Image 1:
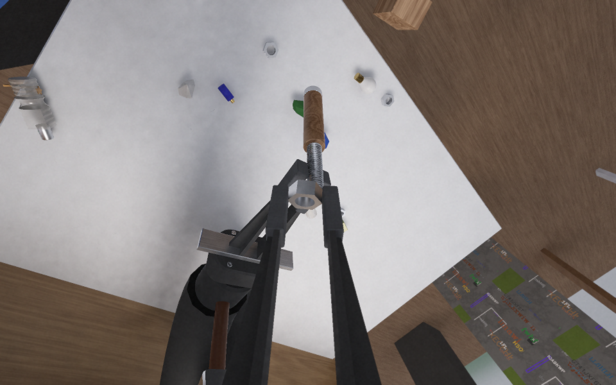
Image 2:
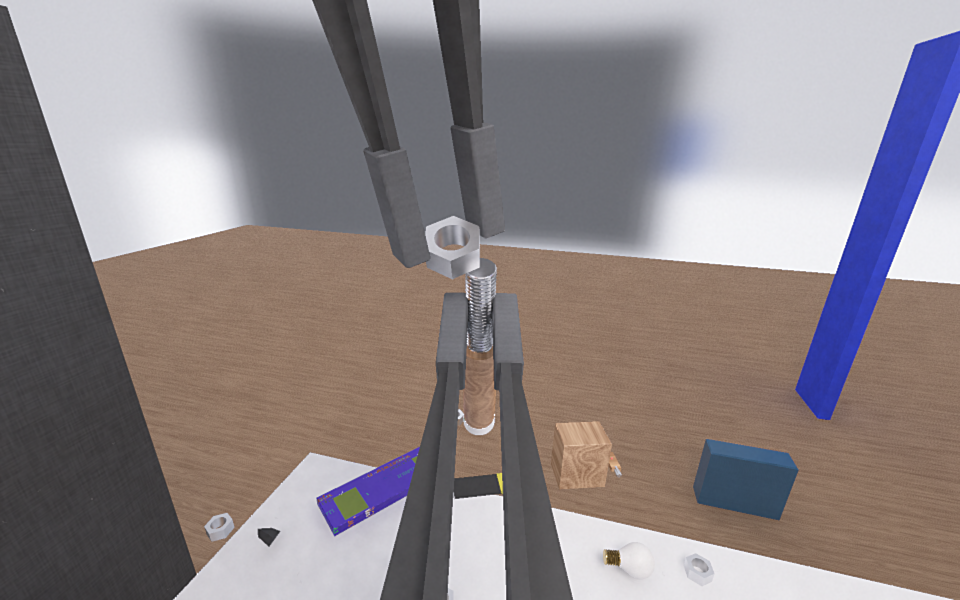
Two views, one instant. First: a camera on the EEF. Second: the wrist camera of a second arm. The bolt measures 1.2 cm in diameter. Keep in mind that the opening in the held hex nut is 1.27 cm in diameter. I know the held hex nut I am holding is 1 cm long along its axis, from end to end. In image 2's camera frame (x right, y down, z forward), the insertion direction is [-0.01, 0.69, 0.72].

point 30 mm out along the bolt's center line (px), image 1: (316, 233)
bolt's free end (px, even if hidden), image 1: (315, 194)

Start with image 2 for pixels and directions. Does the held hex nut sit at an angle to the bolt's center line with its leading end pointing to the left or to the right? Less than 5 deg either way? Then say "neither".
neither
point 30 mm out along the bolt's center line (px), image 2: (481, 197)
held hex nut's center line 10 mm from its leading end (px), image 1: (304, 201)
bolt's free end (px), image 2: (480, 267)
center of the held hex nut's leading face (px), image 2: (453, 256)
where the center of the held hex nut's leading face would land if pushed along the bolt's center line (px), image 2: (454, 259)
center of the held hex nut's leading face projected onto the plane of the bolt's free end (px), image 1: (306, 186)
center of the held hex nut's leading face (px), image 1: (306, 188)

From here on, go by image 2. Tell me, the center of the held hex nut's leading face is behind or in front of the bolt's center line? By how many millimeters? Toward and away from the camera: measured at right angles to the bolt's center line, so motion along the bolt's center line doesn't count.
5 mm behind

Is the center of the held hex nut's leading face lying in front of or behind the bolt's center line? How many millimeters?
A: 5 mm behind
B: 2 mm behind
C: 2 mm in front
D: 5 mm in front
A
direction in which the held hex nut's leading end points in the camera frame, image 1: [0.09, -0.85, 0.52]
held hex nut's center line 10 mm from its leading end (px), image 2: (452, 237)

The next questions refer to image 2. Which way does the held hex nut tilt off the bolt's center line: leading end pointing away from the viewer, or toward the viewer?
away

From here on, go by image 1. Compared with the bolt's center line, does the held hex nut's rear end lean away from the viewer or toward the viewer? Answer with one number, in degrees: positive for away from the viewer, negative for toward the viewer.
6
